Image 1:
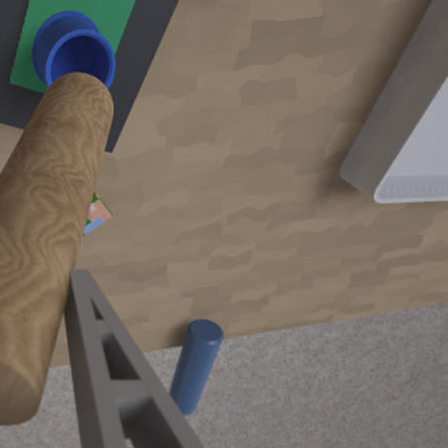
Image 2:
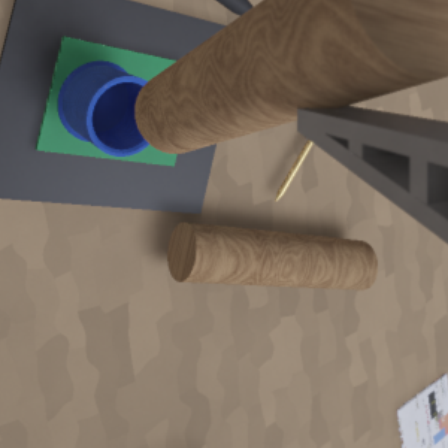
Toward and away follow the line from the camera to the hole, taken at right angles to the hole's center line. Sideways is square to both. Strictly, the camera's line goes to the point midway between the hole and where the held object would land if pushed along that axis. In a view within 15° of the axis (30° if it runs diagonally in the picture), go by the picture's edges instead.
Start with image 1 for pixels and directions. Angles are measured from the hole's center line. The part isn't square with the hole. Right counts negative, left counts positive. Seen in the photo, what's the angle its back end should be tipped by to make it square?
-21°
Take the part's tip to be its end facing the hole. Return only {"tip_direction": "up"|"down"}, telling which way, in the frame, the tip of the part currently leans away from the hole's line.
{"tip_direction": "up"}
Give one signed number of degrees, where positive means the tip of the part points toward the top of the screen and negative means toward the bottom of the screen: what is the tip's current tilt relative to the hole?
5
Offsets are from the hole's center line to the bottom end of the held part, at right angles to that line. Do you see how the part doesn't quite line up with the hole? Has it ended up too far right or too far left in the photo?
It's ended up too far left.
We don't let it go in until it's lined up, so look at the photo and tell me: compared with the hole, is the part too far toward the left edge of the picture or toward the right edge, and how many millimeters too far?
Toward the left edge, 11.2 mm
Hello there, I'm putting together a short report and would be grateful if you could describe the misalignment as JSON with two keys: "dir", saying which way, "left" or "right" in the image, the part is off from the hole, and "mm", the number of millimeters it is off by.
{"dir": "left", "mm": 11.2}
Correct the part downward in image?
No
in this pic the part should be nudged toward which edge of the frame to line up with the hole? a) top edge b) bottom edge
a
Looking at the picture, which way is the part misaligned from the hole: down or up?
Down
